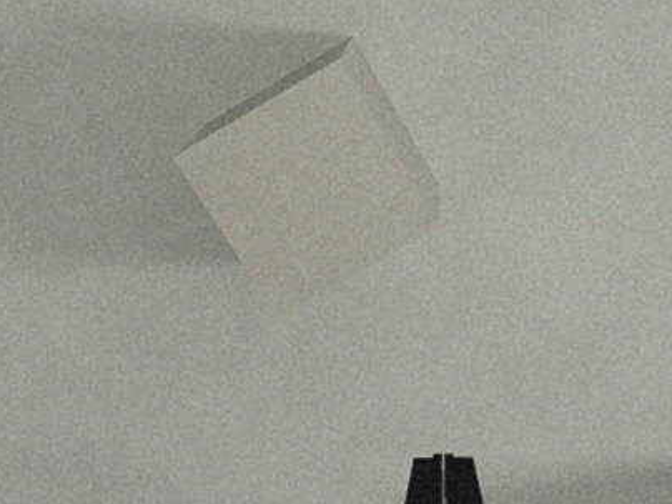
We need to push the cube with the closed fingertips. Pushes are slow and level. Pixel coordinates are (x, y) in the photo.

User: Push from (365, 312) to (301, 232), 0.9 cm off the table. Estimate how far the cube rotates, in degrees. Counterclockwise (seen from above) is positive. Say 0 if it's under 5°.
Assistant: -25
